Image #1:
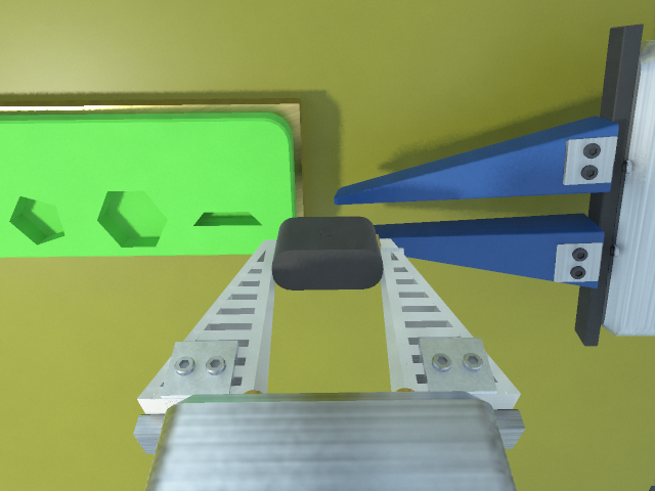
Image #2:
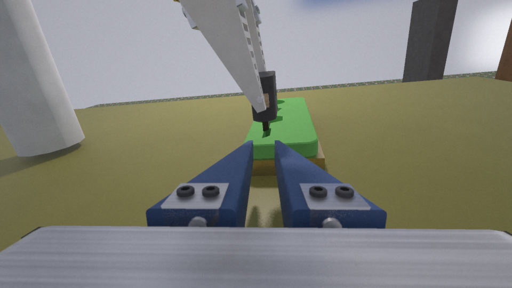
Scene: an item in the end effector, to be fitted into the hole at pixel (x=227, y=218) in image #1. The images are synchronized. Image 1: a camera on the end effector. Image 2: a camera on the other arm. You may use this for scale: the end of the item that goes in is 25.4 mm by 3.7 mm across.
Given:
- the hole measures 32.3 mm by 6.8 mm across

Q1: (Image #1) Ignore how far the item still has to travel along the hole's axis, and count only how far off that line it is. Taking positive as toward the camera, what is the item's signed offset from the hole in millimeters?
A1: +18.2 mm
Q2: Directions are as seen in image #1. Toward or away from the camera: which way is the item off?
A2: Toward the camera
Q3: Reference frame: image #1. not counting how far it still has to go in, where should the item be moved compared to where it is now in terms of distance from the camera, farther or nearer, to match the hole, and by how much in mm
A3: farther, 18.2 mm
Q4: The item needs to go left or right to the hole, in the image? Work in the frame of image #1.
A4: Left
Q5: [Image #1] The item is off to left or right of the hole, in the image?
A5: Right
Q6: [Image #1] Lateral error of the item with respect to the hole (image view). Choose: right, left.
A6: Right
